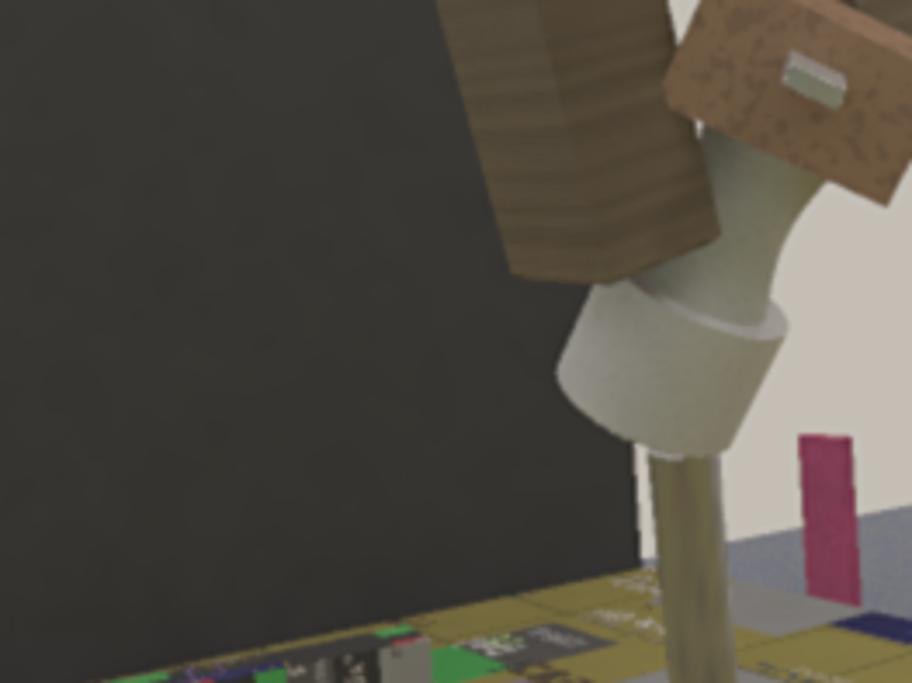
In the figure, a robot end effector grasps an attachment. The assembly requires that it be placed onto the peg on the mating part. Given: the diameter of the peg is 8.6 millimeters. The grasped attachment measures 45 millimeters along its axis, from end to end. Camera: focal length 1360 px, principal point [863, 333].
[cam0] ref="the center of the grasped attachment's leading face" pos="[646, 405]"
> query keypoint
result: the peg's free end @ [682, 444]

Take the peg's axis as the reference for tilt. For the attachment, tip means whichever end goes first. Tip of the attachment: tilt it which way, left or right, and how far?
28° to the right
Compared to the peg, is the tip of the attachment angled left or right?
Left.
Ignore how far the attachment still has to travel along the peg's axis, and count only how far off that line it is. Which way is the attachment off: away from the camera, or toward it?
toward
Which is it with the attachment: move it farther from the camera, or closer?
Move it farther from the camera, 13.1 mm.
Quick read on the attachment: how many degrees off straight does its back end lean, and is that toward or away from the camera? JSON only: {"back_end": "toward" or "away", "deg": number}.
{"back_end": "toward", "deg": 6}
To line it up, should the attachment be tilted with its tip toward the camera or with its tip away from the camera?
Tilt it 6° with its tip toward the camera.
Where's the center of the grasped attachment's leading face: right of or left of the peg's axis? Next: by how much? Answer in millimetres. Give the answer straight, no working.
left, 3.6 mm
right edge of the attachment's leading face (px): [732, 435]
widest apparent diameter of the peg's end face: 73 px
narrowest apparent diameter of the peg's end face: 28 px
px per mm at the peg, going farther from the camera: 3.2
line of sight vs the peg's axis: 68°
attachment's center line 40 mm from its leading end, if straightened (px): [608, 17]
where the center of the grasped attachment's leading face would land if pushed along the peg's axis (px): [654, 493]
